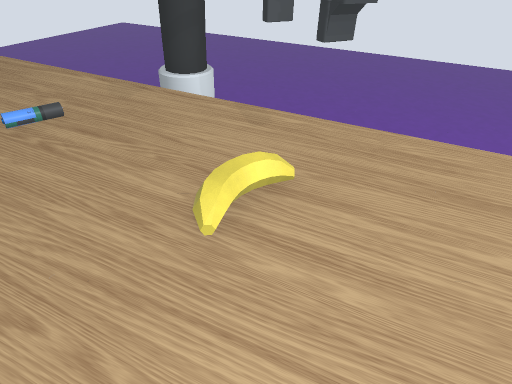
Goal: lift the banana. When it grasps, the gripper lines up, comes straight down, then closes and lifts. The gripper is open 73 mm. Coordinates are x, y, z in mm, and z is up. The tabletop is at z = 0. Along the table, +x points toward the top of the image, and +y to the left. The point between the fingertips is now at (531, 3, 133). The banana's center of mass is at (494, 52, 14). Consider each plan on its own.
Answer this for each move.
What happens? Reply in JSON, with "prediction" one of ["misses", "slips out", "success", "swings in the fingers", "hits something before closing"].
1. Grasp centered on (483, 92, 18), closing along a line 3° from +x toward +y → {"prediction": "slips out"}
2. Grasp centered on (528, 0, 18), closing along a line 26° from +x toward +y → {"prediction": "slips out"}
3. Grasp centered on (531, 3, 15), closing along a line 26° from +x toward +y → {"prediction": "slips out"}
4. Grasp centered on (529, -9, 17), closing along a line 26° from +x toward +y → {"prediction": "misses"}
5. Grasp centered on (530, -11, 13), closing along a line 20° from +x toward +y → {"prediction": "misses"}
